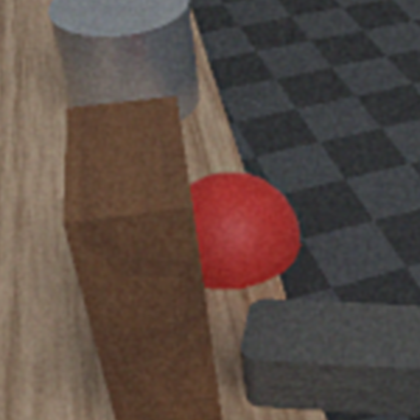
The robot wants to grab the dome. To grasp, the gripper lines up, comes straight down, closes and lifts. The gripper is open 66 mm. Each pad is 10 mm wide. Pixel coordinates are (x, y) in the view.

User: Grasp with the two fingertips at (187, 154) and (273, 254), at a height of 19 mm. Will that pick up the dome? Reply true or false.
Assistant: false
